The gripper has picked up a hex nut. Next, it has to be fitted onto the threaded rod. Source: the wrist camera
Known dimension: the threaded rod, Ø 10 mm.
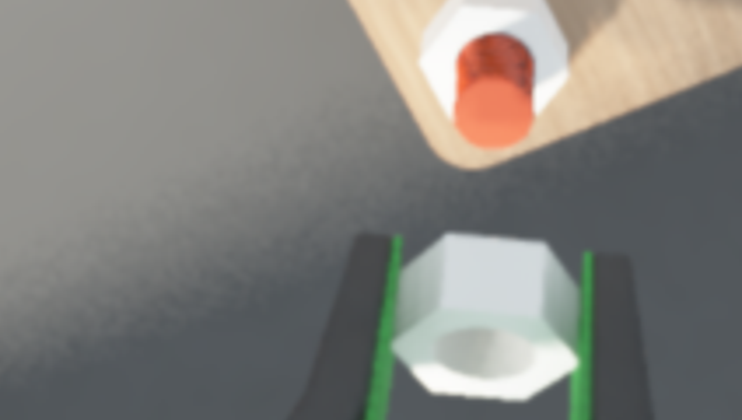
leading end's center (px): (489, 281)
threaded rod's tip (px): (493, 115)
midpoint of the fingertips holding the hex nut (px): (490, 284)
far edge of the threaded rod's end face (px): (493, 150)
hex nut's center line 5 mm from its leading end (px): (486, 324)
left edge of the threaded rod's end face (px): (452, 114)
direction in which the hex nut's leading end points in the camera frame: [0.07, -0.72, 0.69]
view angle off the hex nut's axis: 57.1 degrees
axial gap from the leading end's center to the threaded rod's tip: 30.3 mm
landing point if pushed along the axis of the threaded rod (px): (492, 129)
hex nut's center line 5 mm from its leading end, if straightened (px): (488, 312)

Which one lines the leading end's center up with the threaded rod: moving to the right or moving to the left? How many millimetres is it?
0.1 mm right

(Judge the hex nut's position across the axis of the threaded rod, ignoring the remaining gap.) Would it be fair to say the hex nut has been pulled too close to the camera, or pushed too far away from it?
pushed

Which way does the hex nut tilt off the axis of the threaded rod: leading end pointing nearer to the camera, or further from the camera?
nearer

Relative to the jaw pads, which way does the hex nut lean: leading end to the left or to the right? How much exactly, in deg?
0.5 degrees left
